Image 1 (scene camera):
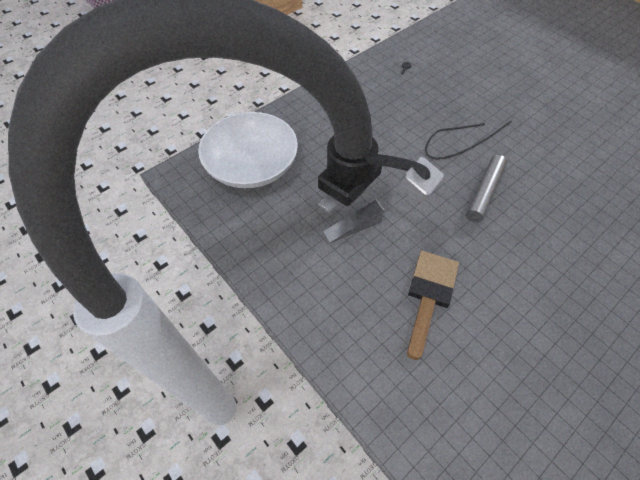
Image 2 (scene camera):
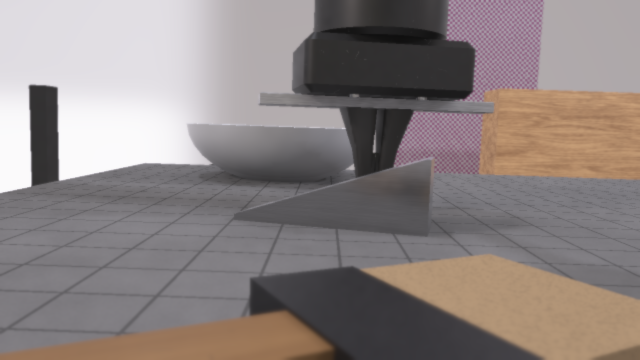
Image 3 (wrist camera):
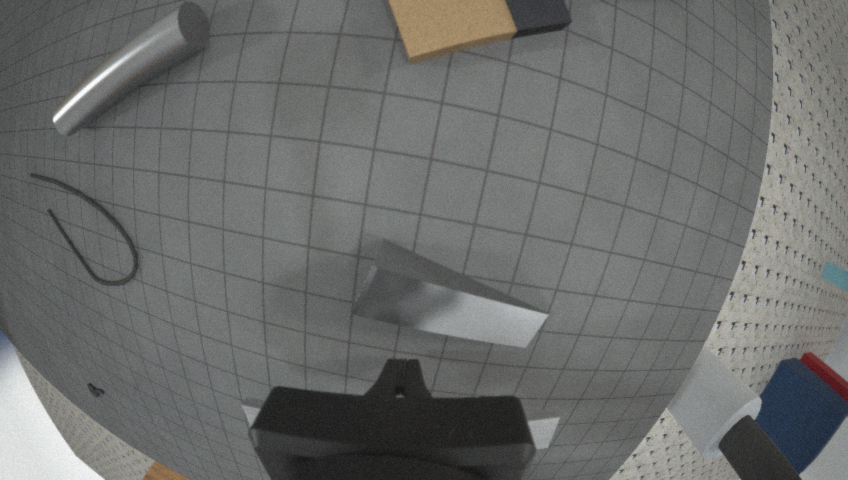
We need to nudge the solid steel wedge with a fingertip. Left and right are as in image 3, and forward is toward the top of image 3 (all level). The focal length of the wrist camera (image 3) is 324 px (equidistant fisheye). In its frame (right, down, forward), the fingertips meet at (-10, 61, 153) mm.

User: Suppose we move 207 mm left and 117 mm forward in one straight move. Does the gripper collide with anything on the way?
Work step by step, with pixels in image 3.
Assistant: Path of the gripper's tip: (403, 362) to (84, 159)
Height above the table: 11 mm to 11 mm
Nothing is in the way.
Answer: No.

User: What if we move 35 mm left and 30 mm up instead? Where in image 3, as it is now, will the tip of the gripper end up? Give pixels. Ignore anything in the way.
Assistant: (319, 399)

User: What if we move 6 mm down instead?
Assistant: (404, 355)

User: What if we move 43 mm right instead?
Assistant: (489, 361)

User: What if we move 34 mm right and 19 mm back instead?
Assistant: (469, 389)

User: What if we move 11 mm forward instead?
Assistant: (402, 345)

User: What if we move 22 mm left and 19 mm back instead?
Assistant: (363, 388)
